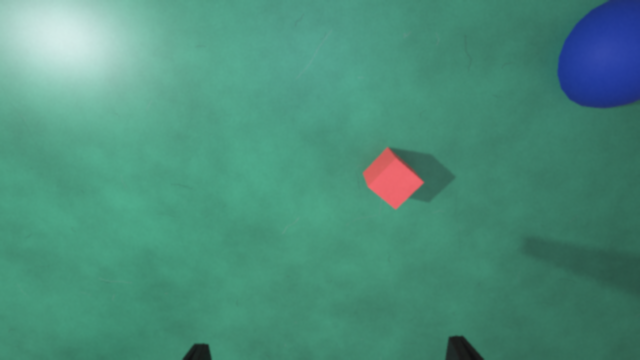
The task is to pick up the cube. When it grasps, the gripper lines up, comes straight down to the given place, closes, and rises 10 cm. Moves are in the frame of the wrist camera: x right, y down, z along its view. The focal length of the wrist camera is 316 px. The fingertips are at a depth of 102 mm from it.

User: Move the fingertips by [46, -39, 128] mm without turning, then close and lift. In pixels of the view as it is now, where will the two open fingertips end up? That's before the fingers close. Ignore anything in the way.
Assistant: [334, 205] and [439, 201]

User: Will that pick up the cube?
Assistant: No.

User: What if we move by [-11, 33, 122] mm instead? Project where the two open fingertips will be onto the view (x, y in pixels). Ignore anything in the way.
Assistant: [255, 307] and [362, 303]
